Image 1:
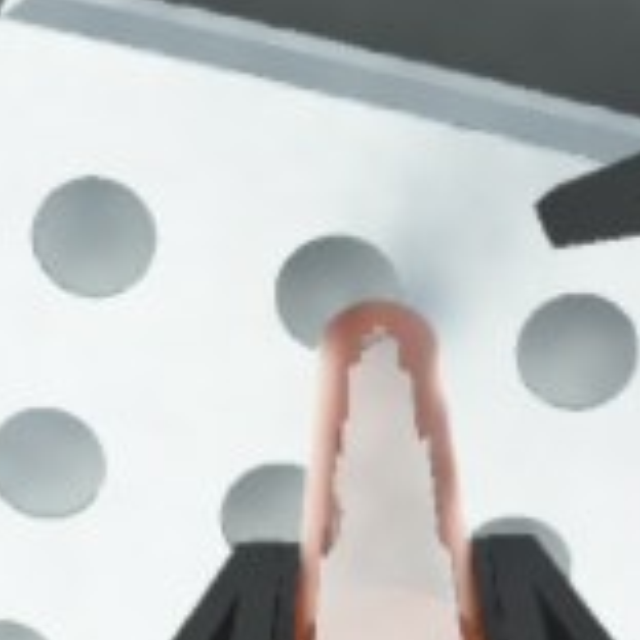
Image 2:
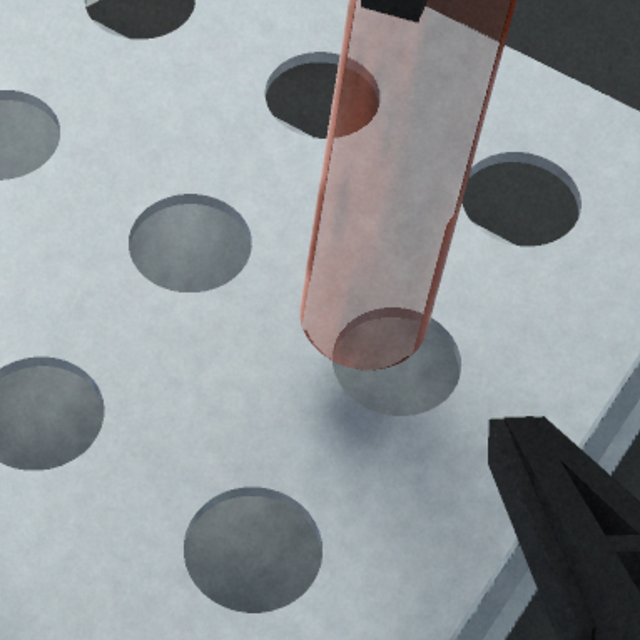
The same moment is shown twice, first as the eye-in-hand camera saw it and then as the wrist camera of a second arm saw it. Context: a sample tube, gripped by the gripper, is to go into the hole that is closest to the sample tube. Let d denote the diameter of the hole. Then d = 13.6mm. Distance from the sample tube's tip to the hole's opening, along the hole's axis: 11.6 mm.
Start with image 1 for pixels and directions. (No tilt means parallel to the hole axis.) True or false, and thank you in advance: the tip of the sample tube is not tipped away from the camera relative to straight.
False
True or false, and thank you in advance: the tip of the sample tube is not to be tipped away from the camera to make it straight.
True
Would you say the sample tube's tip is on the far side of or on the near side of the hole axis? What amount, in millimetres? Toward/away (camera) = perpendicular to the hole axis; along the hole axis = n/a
3.2 mm to the far side
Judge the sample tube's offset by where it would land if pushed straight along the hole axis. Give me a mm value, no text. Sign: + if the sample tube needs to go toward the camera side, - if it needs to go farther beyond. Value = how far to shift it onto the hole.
3.2
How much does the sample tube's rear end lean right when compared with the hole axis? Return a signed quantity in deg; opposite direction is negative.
0
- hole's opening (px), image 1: (337, 295)
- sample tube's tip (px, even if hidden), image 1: (378, 357)
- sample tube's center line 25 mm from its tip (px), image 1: (381, 431)
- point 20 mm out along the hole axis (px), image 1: (335, 352)
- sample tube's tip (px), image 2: (362, 320)
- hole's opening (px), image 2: (396, 360)
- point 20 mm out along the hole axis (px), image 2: (415, 246)
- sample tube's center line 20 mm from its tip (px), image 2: (389, 197)
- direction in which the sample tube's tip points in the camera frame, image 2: [-0.07, 0.59, 0.81]
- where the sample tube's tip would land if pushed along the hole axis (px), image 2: (354, 383)
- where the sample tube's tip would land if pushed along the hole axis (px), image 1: (377, 324)
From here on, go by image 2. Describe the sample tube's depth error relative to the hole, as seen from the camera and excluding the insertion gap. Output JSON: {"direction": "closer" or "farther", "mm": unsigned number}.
{"direction": "closer", "mm": 3.6}
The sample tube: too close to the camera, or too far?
Too close
